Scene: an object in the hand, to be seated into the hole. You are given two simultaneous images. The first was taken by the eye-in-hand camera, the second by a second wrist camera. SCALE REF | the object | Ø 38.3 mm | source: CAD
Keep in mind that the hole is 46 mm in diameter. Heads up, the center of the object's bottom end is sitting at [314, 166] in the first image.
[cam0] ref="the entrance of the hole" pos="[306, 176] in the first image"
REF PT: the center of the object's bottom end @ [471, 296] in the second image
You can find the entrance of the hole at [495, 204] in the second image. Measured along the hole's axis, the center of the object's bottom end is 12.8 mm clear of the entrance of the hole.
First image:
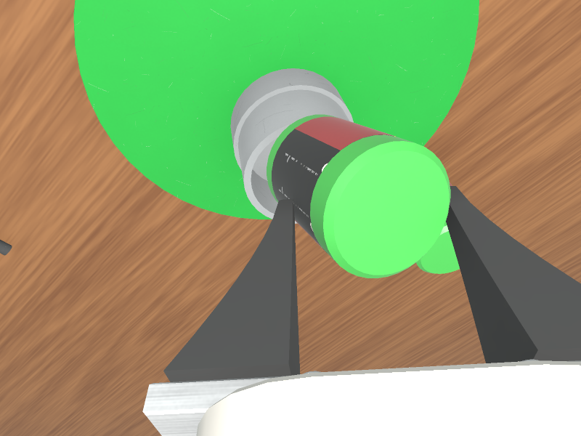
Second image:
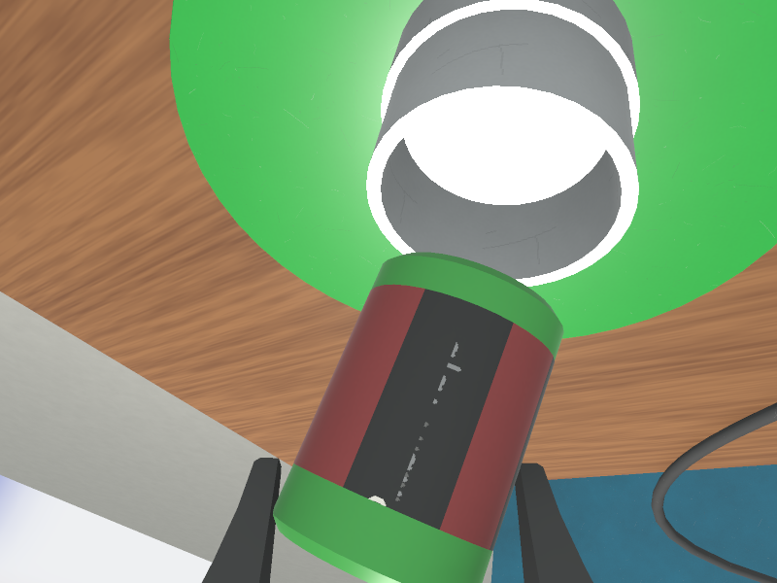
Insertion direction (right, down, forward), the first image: [-0.18, -0.66, 0.73]
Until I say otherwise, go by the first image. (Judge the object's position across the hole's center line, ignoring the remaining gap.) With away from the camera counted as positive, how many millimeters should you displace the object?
13 mm
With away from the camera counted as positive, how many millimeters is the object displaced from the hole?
-13 mm
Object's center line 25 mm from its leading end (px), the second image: [426, 412]
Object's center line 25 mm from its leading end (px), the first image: [345, 185]
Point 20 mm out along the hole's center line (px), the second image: [487, 283]
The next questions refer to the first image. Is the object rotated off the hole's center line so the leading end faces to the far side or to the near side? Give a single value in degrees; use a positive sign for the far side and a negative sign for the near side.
16
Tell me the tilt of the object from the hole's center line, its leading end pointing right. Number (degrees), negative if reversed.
-15
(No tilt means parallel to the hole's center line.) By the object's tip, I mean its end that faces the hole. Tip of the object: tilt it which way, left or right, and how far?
15° to the right
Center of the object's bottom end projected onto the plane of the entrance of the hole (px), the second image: [477, 249]
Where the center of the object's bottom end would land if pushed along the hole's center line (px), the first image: [307, 147]
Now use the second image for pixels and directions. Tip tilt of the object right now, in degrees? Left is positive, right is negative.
-13°
